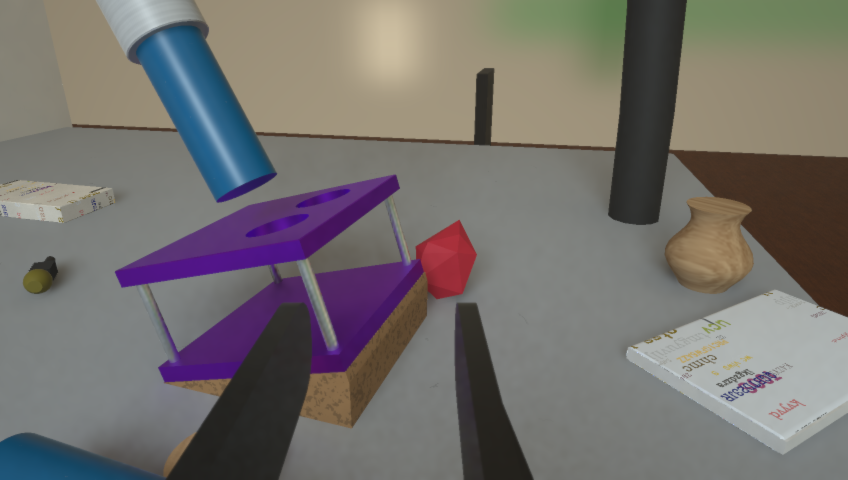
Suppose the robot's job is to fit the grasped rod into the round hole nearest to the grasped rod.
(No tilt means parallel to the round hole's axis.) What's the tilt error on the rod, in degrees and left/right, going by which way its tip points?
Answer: 8° right

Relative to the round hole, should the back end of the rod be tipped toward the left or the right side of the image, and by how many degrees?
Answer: Toward the right side, 8 degrees

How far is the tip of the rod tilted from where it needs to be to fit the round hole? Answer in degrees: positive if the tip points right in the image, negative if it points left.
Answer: +8°

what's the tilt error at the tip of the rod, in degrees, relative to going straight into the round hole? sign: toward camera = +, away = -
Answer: +14°

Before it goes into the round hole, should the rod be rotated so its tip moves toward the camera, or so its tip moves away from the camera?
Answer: It should be rotated so its tip moves away from the camera.

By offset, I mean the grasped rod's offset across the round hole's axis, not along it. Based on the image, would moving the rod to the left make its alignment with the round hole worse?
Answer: Yes

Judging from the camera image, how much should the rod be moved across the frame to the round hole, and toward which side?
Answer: 6.5 mm toward the right
